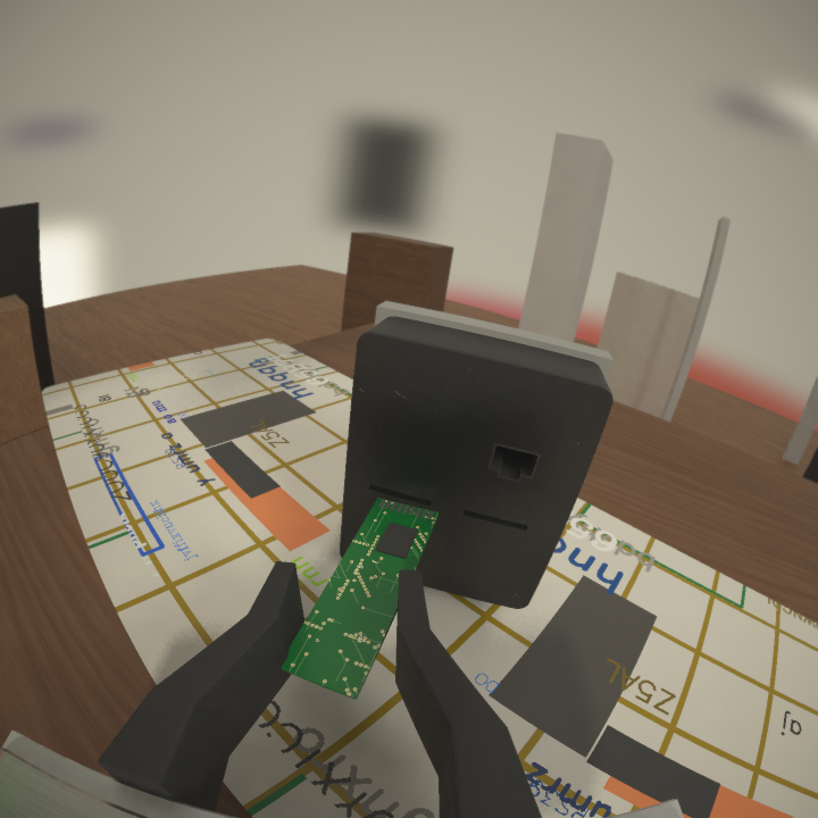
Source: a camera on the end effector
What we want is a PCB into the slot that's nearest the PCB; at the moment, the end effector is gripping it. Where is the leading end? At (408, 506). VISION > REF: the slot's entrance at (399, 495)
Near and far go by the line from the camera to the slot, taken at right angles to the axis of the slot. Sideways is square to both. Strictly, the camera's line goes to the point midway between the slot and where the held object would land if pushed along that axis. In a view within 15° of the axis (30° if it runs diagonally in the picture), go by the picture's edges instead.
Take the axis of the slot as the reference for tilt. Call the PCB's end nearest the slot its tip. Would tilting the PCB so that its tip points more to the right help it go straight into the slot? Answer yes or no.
no
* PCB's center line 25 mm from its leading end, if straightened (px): (384, 558)
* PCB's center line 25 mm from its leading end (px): (377, 565)
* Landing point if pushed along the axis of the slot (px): (409, 501)
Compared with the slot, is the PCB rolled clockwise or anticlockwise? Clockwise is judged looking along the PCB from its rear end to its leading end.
Anticlockwise
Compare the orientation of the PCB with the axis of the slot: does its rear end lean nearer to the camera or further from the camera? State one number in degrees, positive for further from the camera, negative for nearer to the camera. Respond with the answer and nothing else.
10
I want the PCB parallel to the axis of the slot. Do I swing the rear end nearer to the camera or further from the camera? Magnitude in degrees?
10 deg nearer
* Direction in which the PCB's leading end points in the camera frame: [0.33, -0.51, 0.79]
